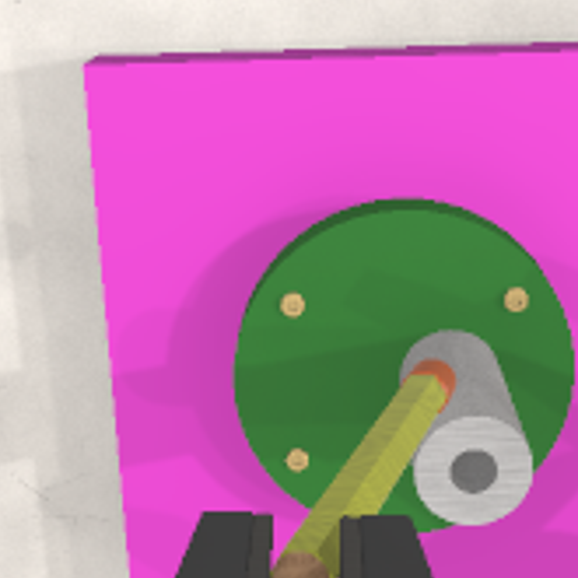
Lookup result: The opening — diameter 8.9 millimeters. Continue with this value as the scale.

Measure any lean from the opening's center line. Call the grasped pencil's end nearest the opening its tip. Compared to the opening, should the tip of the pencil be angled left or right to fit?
Left.
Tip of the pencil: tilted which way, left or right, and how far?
14° to the right
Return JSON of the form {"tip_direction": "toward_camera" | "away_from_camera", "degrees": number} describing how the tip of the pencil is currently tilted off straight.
{"tip_direction": "away_from_camera", "degrees": 6}
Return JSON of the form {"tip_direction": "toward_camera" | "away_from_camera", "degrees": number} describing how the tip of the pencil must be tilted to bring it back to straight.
{"tip_direction": "toward_camera", "degrees": 6}
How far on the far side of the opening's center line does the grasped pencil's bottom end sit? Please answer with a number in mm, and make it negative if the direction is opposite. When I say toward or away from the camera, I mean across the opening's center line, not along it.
-21.8
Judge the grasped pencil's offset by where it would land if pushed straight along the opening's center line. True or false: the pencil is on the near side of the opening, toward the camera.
True
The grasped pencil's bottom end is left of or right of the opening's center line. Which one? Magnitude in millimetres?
3.0 mm left
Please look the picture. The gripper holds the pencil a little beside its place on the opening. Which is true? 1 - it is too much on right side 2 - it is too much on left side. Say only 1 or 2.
2
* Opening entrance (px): (473, 471)
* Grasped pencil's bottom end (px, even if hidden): (433, 380)
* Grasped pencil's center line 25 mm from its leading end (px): (404, 424)
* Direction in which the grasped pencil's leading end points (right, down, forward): [0.28, -0.38, 0.88]
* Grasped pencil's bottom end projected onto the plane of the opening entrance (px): (431, 368)
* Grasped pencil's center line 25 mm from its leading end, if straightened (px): (445, 432)
